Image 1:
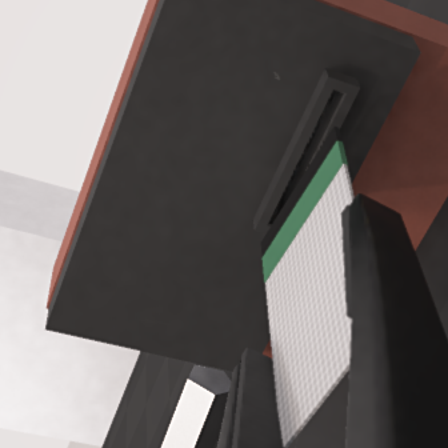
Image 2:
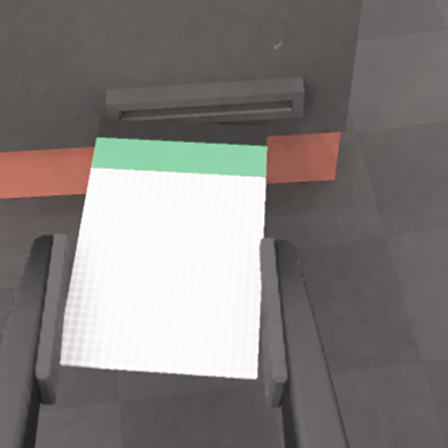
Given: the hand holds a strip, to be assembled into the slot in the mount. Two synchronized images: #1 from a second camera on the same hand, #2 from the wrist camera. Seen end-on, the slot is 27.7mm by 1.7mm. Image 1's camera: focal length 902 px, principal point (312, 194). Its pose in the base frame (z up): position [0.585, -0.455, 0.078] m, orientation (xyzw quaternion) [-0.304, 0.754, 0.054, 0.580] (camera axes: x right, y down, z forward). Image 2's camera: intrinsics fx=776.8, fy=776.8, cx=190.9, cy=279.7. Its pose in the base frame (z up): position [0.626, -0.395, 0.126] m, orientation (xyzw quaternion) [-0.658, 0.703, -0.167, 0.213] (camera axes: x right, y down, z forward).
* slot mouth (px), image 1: (305, 162)
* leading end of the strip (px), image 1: (298, 187)
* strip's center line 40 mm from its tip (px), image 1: (326, 374)
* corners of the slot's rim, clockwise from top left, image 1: (334, 91), (344, 94), (278, 227), (269, 224)
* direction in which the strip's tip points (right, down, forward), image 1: [-0.11, -0.63, 0.77]
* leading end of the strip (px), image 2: (183, 124)
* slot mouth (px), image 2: (205, 110)
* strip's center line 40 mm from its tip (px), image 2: (157, 351)
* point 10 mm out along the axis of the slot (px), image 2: (206, 158)
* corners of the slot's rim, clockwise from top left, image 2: (119, 112), (291, 101), (291, 109), (121, 119)
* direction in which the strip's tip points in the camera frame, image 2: [0.08, -0.87, 0.49]
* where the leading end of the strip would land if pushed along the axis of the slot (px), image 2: (183, 111)
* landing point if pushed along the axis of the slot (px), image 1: (296, 178)

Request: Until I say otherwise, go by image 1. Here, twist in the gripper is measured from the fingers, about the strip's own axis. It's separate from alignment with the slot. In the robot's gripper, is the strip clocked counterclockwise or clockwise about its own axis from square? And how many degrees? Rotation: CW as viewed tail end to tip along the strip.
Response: counterclockwise, 3°

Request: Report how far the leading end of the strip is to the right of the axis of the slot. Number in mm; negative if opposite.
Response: -2.1

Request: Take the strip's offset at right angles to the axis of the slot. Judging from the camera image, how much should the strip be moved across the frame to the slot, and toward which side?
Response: 2.1 mm toward the right

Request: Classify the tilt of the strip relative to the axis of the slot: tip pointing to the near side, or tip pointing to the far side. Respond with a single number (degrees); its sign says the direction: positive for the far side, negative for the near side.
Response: -5

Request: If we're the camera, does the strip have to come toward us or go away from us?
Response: toward us

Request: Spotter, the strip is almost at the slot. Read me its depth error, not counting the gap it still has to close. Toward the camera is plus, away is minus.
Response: -2.9 mm

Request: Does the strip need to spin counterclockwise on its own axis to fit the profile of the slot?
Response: yes

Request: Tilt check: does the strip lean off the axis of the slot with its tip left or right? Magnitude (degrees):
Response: right, 2°

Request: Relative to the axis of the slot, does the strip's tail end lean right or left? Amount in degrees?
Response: left, 2°

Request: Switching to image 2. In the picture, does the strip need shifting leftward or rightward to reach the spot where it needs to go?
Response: It needs shifting rightward.
